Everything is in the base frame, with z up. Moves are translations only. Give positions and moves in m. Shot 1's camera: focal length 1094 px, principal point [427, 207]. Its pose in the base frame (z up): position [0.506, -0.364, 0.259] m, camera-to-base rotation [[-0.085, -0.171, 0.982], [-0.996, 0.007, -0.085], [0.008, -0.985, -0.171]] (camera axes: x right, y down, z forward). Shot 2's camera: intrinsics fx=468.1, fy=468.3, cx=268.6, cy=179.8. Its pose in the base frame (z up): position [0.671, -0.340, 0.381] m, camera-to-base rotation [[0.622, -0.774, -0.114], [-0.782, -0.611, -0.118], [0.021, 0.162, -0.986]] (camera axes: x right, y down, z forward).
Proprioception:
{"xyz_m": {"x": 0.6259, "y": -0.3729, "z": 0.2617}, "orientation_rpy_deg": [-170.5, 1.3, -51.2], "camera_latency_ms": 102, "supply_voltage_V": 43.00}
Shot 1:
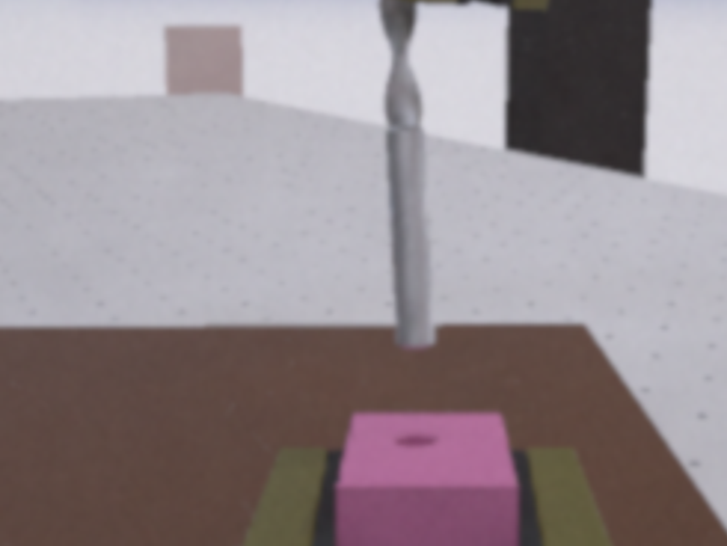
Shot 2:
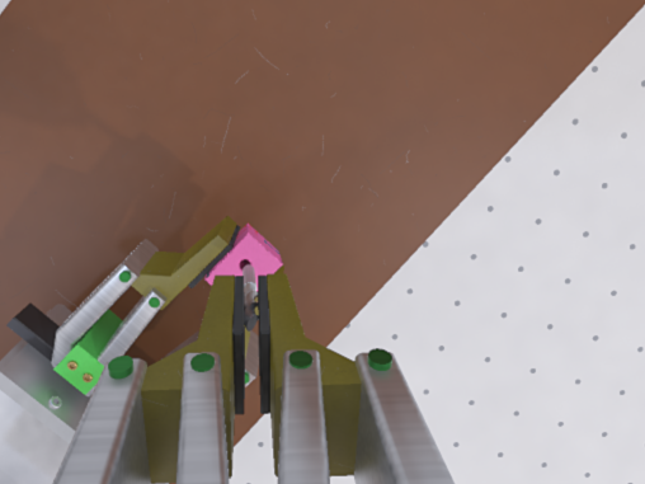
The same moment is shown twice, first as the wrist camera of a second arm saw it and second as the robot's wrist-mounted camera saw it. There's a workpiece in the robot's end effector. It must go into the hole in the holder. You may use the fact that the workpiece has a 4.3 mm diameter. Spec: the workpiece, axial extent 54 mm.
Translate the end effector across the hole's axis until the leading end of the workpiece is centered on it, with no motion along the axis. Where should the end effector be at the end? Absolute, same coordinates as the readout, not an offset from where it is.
{"x": 0.6244, "y": -0.3727, "z": 0.2618}
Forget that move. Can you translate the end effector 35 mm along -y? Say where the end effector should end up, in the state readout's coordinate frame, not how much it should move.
{"x": 0.6259, "y": -0.4079, "z": 0.2617}
